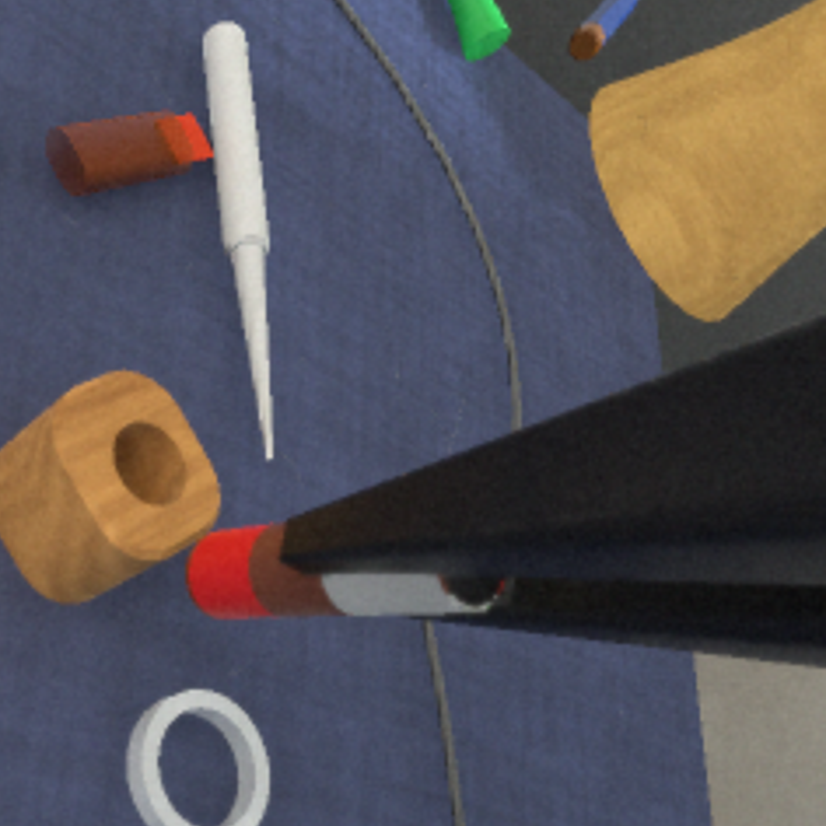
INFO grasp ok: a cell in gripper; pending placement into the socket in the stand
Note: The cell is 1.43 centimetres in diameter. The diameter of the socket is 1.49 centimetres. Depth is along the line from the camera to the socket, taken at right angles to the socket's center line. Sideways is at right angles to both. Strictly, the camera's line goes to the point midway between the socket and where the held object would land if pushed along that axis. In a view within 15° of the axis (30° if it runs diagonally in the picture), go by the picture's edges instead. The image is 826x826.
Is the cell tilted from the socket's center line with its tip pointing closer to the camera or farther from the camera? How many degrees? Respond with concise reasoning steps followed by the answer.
Tip at (218, 575)
10 mm back along its center line: (259, 572)
If it were straight, that would be at (258, 556)
The difference has a component of 5.8 px closer to the camera
At about 4.55 px/mm, that's 5.8 / 4.55 = 1.3 mm
Its rear end leans asin(1.3 / 10) = 7° that way, so its tip points farther from the camera
Answer: 7° farther
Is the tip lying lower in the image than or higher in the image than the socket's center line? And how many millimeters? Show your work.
Tip at (218, 575), socket at (150, 464)
Gap along the axis ≈ 3.1 mm
Pushed straight in, it lands at (207, 581)
Its miss has a component of 129.7 px down in the image
Scale that way ≈ 6.08 px/mm
Offset = 129.7 / 6.08 = 21.3 mm
Answer: 21.3 mm lower
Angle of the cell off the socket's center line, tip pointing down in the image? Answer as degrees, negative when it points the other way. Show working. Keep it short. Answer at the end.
Tip at (218, 575)
10 mm back along its center line: (259, 572)
If it were straight, that would be at (258, 556)
The difference has a component of 13.8 px down in the image
At about 6.42 px/mm, that's 13.8 / 6.42 = 2.1 mm
Its rear end leans asin(2.1 / 10) = 12° that way, so its tip points up in the image
Answer: -12
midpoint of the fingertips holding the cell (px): (345, 570)
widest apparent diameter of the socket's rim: 91 px
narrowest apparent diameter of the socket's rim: 65 px
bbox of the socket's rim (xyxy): [112, 422, 186, 506]
